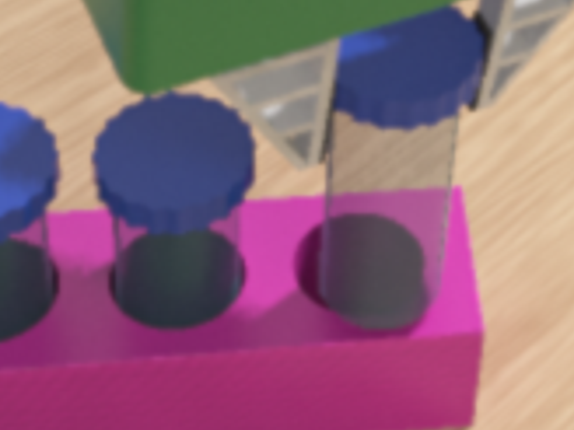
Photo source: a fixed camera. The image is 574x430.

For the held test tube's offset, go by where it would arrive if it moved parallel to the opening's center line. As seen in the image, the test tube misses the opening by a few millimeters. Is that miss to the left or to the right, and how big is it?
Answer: To the right, 4.5 mm
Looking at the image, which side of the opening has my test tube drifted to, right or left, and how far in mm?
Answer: Right, 4.5 mm
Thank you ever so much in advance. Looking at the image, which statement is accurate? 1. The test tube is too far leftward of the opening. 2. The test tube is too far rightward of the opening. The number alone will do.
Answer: 2
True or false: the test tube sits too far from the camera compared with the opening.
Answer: False
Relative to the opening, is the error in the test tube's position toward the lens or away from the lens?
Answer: Toward the lens
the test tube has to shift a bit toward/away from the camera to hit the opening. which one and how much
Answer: away, 7.2 mm
